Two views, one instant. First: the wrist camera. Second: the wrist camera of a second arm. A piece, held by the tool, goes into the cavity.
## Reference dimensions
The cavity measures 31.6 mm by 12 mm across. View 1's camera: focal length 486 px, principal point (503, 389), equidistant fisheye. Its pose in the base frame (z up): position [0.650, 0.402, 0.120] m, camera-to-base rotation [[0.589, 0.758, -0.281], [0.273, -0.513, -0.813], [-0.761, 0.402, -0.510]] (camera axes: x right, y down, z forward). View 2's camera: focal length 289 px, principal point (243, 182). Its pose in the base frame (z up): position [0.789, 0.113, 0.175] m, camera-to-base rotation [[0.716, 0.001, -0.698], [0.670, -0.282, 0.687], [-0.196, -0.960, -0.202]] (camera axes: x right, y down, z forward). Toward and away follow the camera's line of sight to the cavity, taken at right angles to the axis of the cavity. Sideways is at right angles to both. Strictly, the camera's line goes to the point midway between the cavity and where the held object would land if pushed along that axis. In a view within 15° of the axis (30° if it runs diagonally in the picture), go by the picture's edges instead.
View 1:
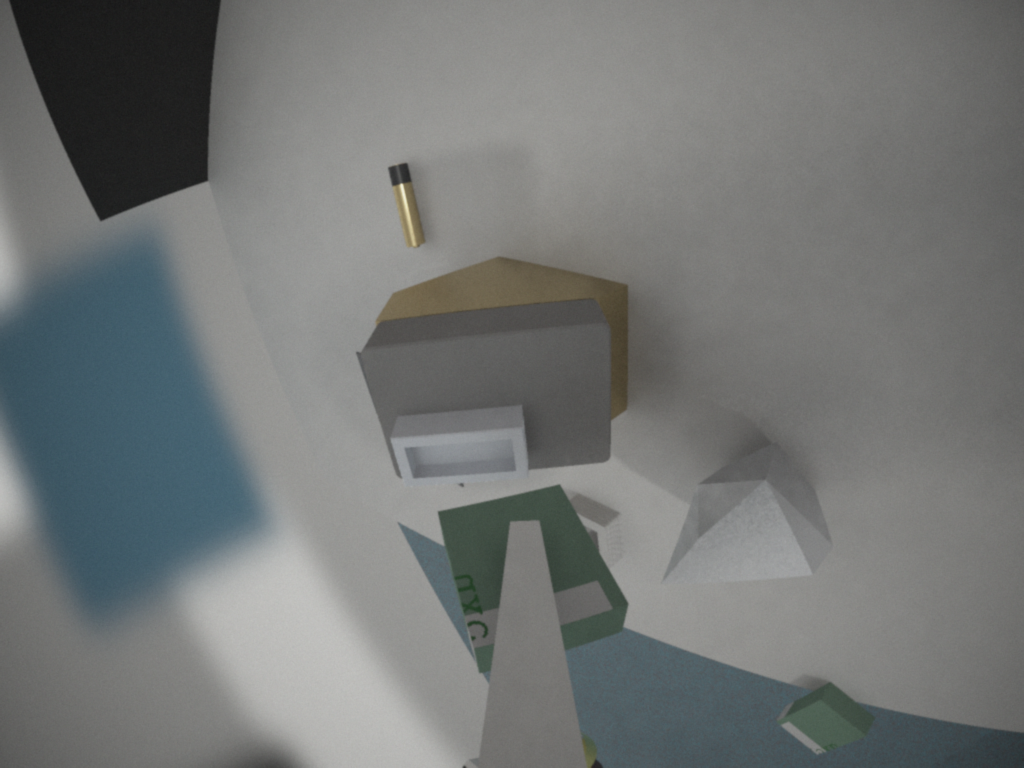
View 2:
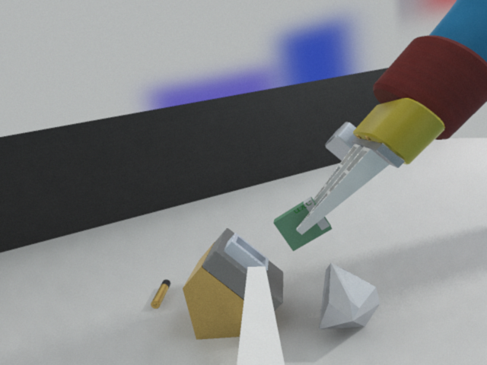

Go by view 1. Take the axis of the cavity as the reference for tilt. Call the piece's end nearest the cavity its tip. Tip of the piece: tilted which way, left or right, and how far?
16° to the left
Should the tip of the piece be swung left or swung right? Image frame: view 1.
It should be swung right.
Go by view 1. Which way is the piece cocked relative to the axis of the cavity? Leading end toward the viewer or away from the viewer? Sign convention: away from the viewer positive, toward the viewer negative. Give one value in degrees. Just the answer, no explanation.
3
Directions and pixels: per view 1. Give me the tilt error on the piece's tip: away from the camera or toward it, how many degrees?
Away from the camera, 3°
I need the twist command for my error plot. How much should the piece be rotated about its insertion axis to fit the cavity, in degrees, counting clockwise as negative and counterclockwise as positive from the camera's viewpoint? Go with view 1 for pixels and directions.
4°
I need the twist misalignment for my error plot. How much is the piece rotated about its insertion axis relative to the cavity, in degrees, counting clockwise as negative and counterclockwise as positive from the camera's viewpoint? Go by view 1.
-4°
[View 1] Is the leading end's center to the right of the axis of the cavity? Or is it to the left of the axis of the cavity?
Right
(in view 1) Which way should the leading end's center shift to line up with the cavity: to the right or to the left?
Left
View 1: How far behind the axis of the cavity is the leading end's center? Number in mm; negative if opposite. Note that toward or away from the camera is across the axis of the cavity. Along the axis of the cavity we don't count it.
-7.1
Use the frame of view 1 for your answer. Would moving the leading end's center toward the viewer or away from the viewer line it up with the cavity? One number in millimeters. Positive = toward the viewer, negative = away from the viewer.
-7.1
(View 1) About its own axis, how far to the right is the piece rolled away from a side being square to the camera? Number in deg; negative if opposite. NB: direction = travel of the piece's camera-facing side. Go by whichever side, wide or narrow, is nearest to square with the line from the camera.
12
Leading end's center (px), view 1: (501, 513)
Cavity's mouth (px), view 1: (460, 459)
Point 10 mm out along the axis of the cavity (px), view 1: (457, 482)
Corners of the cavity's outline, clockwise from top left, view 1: (404, 447), (512, 438), (516, 471), (413, 478)
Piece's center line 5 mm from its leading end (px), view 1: (506, 527)
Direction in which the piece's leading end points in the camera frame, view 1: [-0.27, -0.46, 0.84]
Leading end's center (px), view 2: (283, 235)
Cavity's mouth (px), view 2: (251, 250)
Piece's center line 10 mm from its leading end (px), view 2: (293, 229)
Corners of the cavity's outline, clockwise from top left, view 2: (238, 236), (265, 258), (264, 265), (235, 242)
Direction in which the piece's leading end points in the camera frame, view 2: [-0.80, 0.54, 0.25]
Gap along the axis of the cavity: 27.8 mm
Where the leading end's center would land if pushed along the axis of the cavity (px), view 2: (263, 256)
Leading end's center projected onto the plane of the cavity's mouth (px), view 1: (502, 443)
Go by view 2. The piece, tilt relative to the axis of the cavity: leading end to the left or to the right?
Left
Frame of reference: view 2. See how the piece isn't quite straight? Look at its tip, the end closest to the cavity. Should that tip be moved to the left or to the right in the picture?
Right
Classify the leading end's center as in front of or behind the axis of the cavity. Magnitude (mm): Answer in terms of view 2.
Behind, 7.6 mm
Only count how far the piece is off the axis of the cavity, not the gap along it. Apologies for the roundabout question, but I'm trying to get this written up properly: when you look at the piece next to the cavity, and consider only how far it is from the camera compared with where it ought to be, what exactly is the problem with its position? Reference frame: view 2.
It's too far from the camera
